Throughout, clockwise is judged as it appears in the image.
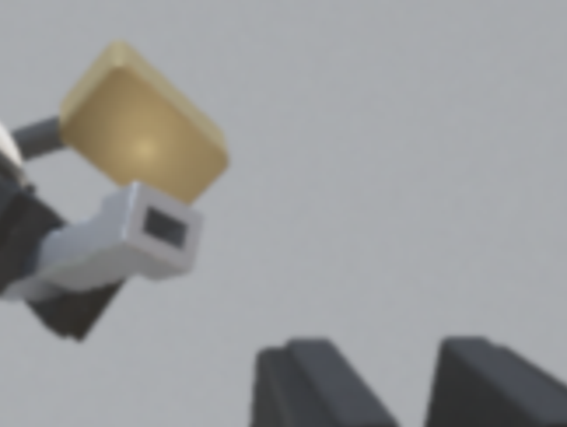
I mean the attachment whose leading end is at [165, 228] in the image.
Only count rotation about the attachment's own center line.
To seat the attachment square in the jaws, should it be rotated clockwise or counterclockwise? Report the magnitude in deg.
clockwise, 13.1°
